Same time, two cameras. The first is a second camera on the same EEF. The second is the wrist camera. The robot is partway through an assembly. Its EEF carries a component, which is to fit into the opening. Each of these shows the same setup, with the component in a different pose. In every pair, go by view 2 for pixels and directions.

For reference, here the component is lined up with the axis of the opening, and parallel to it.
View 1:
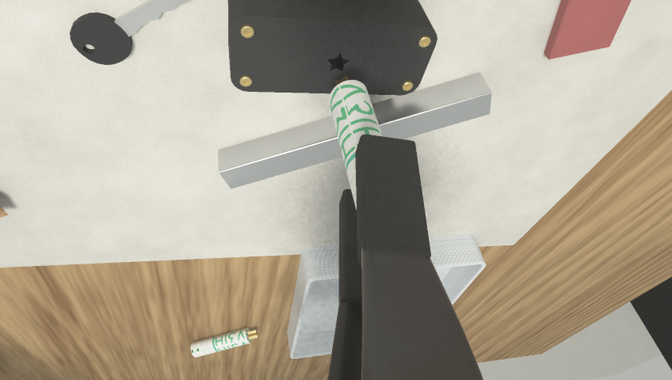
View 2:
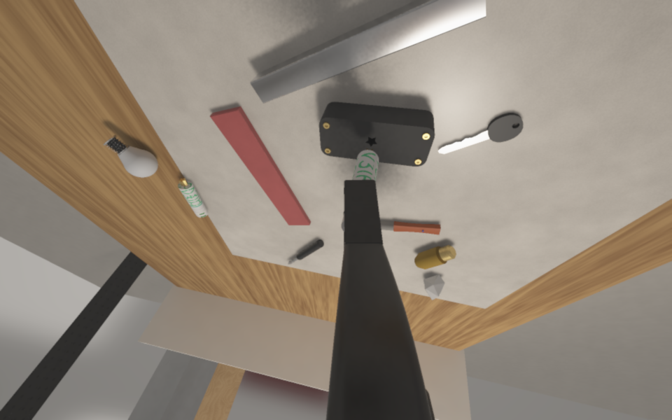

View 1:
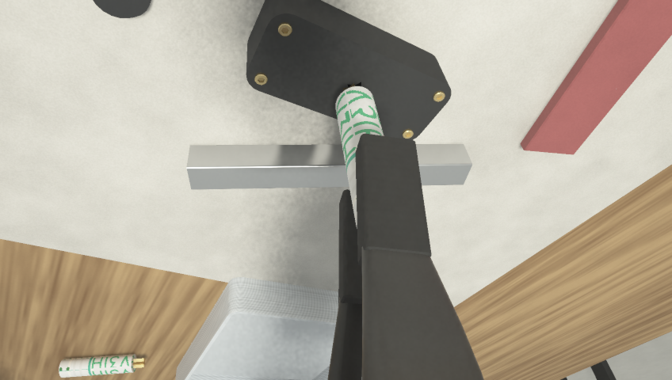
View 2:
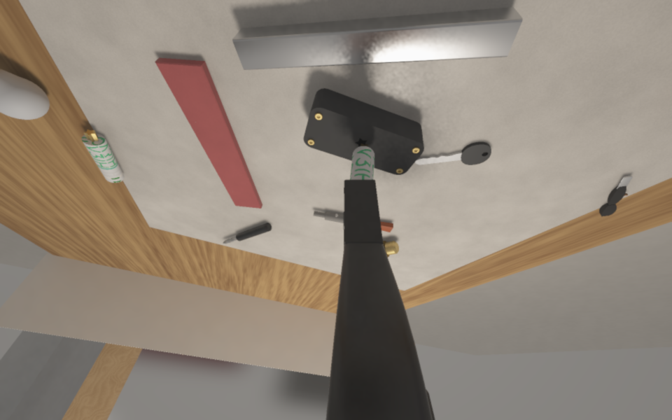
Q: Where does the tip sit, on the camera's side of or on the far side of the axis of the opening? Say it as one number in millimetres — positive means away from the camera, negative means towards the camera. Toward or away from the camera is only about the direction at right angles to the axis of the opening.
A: 1.3
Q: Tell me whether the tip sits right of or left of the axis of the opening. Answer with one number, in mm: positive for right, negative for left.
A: 2.0
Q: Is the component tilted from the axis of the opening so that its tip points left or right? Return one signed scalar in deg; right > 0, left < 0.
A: 0
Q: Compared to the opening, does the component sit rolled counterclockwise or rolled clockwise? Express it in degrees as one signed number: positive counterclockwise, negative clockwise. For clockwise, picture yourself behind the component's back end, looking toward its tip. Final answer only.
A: 19
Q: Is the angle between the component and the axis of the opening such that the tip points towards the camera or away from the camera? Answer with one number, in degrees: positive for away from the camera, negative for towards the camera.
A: 0

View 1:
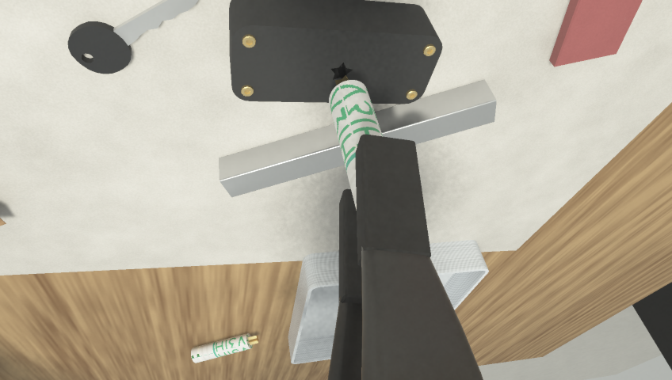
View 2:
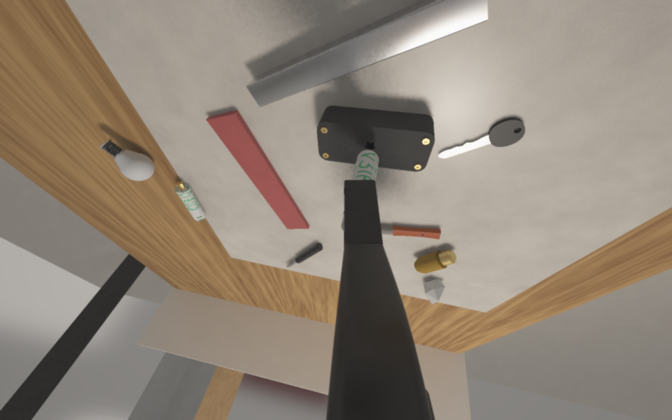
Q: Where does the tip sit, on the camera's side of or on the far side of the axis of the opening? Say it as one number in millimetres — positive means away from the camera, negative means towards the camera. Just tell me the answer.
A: 0.0
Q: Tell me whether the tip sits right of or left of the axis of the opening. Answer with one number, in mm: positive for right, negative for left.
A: 0.2
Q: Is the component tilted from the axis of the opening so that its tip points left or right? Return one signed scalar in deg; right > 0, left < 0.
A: 0
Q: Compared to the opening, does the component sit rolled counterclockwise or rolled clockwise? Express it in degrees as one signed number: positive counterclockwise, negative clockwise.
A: 0
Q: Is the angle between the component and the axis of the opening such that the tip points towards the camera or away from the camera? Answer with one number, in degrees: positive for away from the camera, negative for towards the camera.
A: 0
